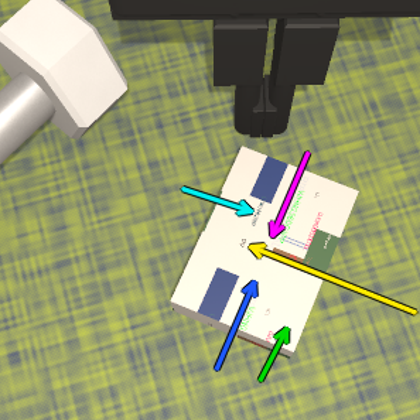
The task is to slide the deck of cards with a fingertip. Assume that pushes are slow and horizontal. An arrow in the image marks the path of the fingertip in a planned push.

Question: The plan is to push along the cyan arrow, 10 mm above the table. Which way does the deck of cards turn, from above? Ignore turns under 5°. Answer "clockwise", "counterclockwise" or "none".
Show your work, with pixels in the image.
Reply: The push goes from [183, 189] to [251, 211].
In the image, it goes mostly right.
The center of mass is at [265, 251].
The push's line passes above the center of mass.
Pushing right, above the center of mass, turns it clockwise.
Answer: clockwise
